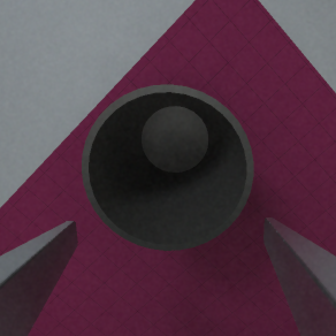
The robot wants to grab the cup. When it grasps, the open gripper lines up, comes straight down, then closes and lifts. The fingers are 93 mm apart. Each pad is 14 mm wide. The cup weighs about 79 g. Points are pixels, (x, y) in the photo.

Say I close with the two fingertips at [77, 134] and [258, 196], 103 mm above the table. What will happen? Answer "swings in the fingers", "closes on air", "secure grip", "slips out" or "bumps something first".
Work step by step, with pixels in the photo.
Way in: clear.
Between the pads: nothing. They close 3 mm short of it.
Answer: closes on air
